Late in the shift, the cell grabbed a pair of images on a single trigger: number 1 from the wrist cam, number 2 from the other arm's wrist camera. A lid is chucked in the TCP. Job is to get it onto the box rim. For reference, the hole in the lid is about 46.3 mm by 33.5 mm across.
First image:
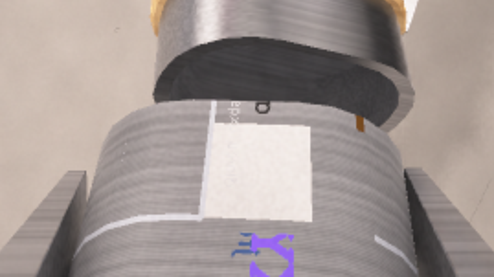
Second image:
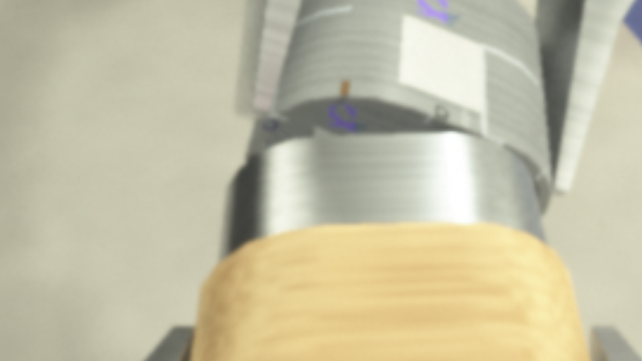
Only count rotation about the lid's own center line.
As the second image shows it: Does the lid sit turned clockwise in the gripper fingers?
Yes
